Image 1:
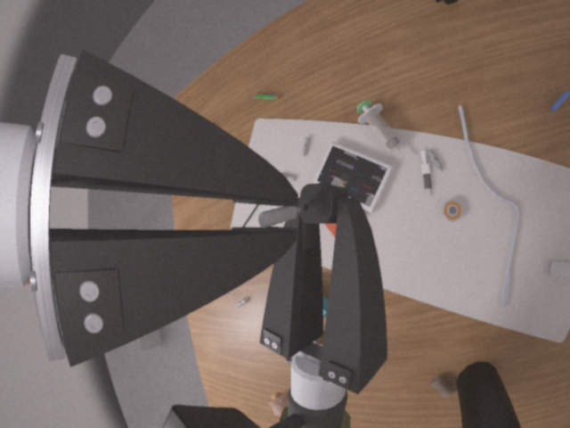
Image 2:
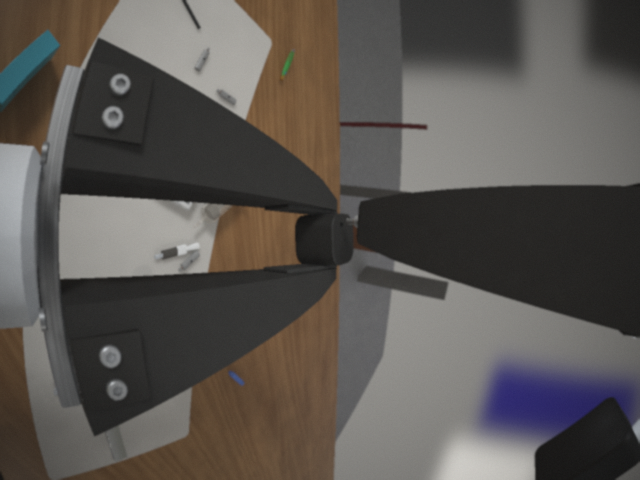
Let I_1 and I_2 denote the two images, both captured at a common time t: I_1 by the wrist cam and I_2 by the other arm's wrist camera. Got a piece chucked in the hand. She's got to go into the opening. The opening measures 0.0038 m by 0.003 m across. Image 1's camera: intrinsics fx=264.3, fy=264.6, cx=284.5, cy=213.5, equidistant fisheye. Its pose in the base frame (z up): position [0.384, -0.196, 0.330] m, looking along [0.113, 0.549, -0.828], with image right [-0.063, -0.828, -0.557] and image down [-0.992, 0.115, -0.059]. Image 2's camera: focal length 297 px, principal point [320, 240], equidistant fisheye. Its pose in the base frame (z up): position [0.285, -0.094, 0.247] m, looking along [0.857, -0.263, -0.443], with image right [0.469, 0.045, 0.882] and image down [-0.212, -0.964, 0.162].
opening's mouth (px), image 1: [305, 207]
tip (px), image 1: [298, 210]
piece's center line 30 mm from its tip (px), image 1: [263, 220]
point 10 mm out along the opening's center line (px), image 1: [294, 206]
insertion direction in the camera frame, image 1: [0.69, 0.03, 0.73]
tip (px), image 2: [348, 220]
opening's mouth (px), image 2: [341, 225]
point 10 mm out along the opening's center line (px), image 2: [362, 224]
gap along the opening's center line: 4.1 mm
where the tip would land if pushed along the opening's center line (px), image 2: [339, 220]
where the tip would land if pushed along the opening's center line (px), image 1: [302, 210]

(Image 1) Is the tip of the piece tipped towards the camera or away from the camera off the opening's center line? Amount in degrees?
away, 6 degrees

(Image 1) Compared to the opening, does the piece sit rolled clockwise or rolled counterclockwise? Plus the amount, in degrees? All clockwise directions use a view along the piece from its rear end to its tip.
Hard to tell from this view: probably between 15 degrees clockwise and 24 degrees counterclockwise. I'd look again from closer, or from another side.

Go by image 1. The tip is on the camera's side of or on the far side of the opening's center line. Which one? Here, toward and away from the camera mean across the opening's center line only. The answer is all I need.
far side

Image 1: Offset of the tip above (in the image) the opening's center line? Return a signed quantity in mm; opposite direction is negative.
-1.9

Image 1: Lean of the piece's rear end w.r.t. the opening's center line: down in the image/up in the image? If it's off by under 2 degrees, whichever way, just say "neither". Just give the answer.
down

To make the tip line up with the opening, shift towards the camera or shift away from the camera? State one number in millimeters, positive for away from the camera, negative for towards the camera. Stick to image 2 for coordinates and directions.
1.9
